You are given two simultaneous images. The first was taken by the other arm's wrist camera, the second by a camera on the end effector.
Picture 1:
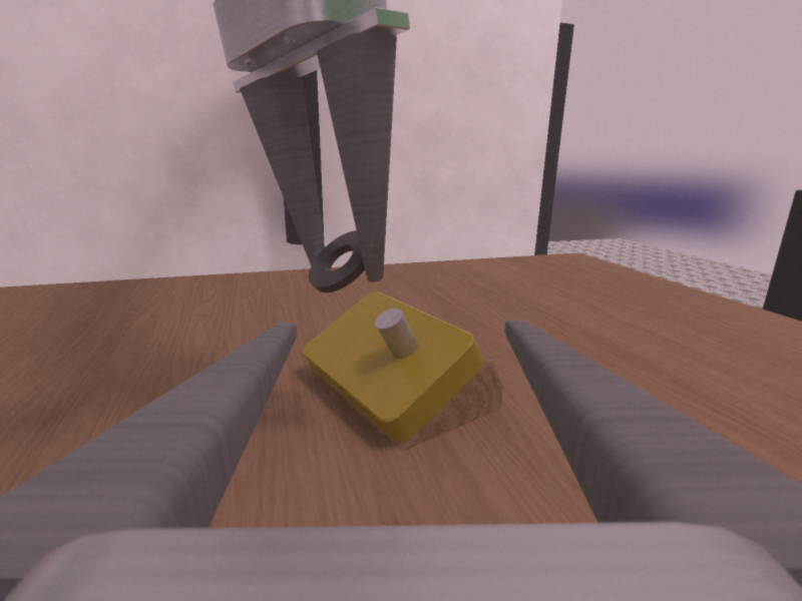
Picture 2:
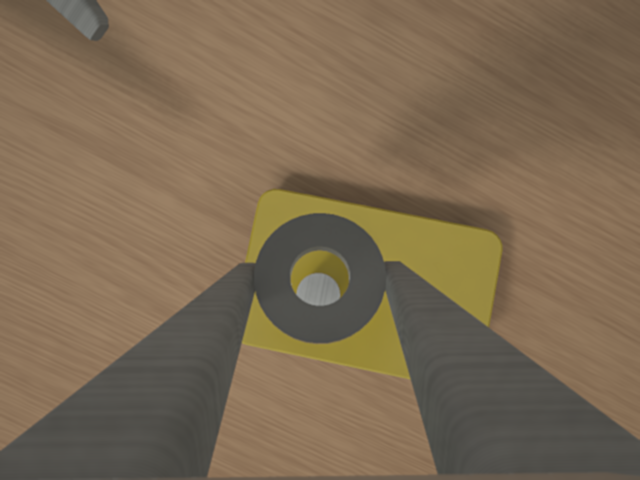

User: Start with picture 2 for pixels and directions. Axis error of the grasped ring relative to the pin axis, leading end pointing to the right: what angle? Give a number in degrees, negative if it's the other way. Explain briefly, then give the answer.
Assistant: Leading end at [320, 278]
10 mm back along its center line: [319, 271]
If it were straight, that would be at [318, 278]
The difference has a component of 0.9 px to the right
At about 3.58 px/mm, that's 0.9 / 3.58 = 0.3 mm
Its rear end leans asin(0.3 / 10) = 2° that way, so its leading end points to the left
Final answer: -2
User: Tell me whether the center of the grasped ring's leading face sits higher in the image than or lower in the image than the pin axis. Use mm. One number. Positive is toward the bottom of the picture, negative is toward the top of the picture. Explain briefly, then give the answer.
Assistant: Leading end at [320, 278], pin at [318, 295]
Gap along the axis ≈ 44.2 mm
Pushed straight on, it lands at [323, 278]
Its miss has a component of 16.5 px toward the top of the picture
Scale that way ≈ 2.56 px/mm
Offset = 16.5 / 2.56 = 6.4 mm
Final answer: -6.4
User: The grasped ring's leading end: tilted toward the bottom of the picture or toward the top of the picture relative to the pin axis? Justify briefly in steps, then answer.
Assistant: Leading end at [320, 278]
10 mm back along its center line: [319, 271]
If it were straight, that would be at [318, 278]
The difference has a component of 7.1 px toward the top of the picture
At about 3.59 px/mm, that's 7.1 / 3.59 = 2.0 mm
Its rear end leans asin(2.0 / 10) = 12° that way, so its leading end points toward the bottom of the picture
Final answer: down
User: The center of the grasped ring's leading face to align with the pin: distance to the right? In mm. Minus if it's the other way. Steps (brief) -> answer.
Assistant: Leading end at [320, 278], pin at [318, 295]
Gap along the axis ≈ 44.2 mm
Pushed straight on, it lands at [323, 278]
Its miss has a component of 5.0 px to the right
Scale that way ≈ 2.55 px/mm
Offset = 5.0 / 2.55 = 2.0 mm
Final answer: -2.0
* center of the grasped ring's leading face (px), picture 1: [344, 263]
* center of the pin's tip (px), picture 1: [388, 318]
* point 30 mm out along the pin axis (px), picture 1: [366, 277]
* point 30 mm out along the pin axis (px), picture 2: [315, 298]
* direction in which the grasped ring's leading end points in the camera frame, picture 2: [0.00, 0.27, 0.96]
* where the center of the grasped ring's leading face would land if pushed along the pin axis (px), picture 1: [379, 325]
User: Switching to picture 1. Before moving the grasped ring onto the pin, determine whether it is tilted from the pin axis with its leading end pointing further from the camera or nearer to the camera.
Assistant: further
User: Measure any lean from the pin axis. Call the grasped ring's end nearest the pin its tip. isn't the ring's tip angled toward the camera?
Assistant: no
